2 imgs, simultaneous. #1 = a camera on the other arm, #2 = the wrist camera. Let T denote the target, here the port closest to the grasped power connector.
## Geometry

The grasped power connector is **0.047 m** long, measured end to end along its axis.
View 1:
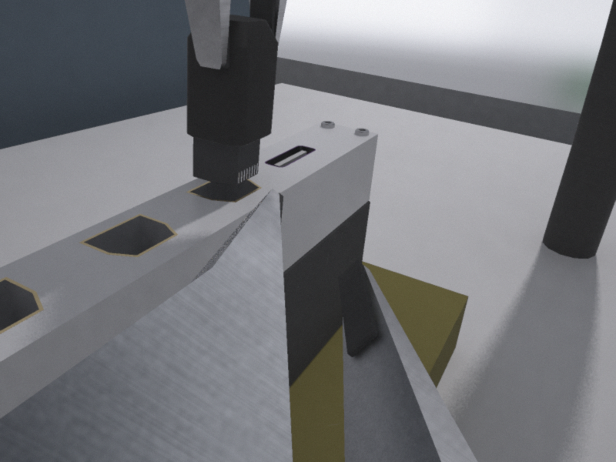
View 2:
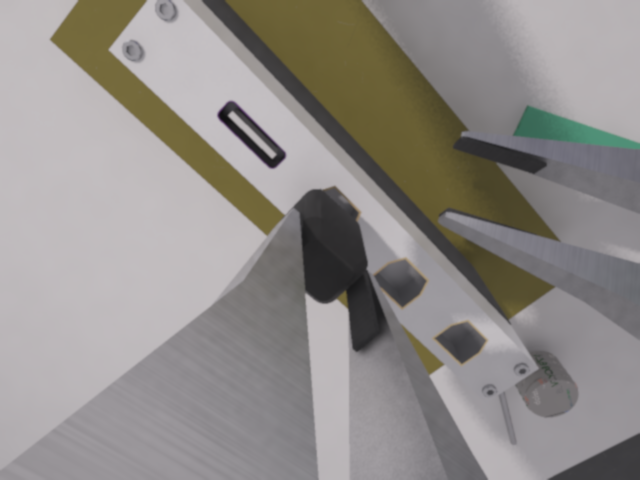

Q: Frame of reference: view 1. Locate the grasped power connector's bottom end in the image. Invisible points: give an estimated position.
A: (228, 174)
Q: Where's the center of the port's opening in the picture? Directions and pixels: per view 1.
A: (227, 188)
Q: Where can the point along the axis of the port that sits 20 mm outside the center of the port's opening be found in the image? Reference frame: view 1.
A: (227, 126)
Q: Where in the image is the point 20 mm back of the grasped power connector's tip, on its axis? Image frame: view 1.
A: (231, 112)
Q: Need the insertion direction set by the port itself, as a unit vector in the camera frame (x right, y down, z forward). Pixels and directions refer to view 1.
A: [-0.07, 0.89, 0.46]
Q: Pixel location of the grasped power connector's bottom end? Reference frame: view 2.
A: (320, 214)
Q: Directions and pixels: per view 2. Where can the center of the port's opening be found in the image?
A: (332, 213)
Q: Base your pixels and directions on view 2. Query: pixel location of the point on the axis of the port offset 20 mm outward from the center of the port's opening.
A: (333, 235)
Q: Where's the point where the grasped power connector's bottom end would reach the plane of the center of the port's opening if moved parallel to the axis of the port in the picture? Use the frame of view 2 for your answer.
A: (320, 211)
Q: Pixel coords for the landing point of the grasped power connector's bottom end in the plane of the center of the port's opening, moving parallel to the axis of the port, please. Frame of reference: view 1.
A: (228, 183)
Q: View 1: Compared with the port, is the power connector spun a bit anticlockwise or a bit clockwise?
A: anticlockwise
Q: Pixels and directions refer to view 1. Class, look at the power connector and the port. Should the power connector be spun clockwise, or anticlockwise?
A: clockwise
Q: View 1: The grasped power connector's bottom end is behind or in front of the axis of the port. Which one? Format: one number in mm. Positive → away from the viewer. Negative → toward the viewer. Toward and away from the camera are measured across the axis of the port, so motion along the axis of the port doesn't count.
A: 4.4
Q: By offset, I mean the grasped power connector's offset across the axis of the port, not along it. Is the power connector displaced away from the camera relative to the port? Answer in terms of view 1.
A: Yes
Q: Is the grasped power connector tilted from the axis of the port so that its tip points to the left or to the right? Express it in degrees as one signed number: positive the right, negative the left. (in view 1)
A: -2.3
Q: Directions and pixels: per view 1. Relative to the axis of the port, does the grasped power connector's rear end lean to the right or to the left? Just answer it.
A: Right
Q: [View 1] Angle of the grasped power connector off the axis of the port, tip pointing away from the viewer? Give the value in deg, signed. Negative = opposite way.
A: -0.8
